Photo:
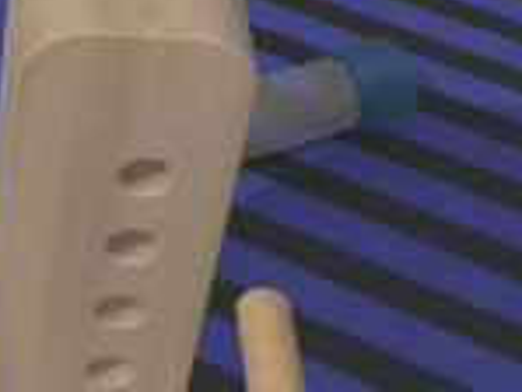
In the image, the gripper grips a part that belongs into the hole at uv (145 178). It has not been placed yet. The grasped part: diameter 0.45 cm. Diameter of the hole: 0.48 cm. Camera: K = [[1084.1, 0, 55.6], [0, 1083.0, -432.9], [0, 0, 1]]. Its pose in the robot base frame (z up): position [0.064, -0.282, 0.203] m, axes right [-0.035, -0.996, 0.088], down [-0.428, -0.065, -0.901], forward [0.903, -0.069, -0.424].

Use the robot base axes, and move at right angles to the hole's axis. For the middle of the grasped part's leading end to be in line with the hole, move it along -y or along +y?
+y

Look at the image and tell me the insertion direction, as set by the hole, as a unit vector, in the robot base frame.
[1.00, -0.03, 0.00]

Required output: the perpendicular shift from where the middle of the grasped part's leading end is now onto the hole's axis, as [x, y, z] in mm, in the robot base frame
[0.3, 9.1, -0.4]

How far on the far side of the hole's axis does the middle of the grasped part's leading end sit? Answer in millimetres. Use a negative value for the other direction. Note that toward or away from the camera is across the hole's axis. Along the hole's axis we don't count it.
1.7

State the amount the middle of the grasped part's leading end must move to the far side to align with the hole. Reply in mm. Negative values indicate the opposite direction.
-1.7

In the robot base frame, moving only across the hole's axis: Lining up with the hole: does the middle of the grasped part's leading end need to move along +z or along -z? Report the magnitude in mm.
0.4 mm -z

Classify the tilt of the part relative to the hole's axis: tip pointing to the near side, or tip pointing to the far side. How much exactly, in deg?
0°

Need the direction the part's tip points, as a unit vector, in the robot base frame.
[1.00, -0.03, 0.00]

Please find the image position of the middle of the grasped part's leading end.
(261, 297)

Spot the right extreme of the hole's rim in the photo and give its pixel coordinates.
(170, 176)

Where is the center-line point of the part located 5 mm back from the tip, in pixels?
(271, 361)

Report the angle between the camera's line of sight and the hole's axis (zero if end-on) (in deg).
55

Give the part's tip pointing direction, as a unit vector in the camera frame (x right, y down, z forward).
[0.00, -0.43, 0.90]

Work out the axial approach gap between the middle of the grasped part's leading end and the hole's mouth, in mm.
10.5

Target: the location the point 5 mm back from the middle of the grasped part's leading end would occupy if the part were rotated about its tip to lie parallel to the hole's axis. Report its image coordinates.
(271, 361)

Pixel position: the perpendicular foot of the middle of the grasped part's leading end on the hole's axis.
(154, 293)
